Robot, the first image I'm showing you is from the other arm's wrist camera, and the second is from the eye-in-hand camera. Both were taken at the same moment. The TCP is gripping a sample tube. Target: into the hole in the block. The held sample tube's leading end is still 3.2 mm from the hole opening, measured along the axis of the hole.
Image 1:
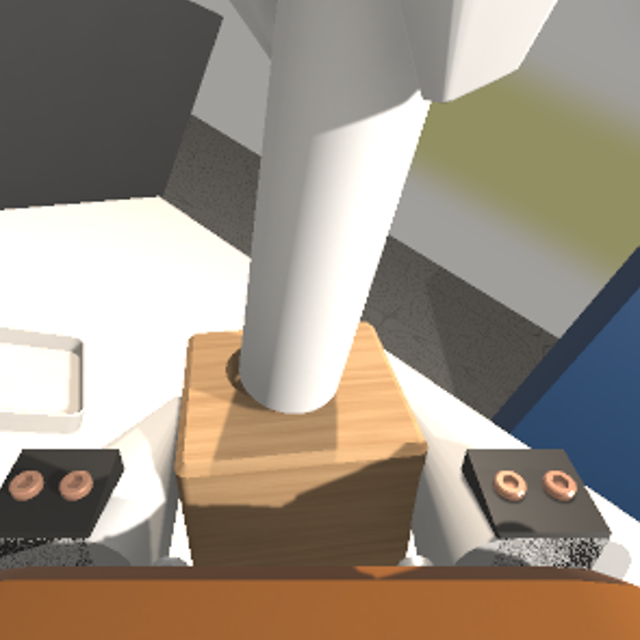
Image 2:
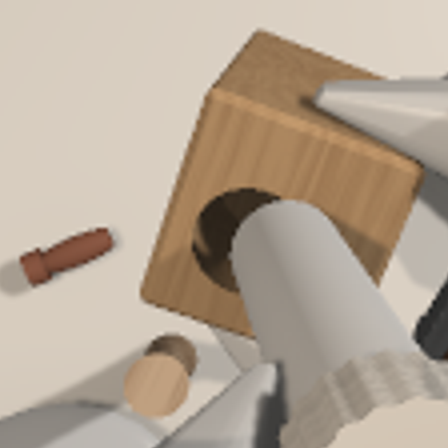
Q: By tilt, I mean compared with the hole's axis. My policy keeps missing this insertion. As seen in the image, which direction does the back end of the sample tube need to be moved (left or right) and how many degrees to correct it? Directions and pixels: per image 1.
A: Left, 8 degrees

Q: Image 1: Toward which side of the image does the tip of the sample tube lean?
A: Left

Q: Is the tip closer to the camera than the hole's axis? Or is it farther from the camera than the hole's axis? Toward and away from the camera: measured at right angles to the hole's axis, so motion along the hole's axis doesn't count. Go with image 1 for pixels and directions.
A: closer

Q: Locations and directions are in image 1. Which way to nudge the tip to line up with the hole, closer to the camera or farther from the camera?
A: farther

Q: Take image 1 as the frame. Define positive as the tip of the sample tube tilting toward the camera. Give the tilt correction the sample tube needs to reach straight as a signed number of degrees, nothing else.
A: 12

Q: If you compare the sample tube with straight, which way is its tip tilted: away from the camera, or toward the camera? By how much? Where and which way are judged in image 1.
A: Away from the camera, 12 degrees
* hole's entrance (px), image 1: (276, 366)
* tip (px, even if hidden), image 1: (288, 374)
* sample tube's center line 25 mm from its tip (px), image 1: (307, 285)
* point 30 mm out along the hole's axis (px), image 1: (273, 246)
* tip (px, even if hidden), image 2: (285, 251)
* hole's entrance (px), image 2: (249, 243)
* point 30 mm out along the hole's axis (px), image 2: (228, 306)
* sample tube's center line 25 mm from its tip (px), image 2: (308, 298)
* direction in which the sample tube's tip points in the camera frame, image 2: [-0.26, -0.30, 0.92]
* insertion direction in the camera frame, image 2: [-0.02, -0.34, 0.94]
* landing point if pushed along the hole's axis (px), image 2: (286, 245)
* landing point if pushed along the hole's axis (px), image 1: (289, 385)
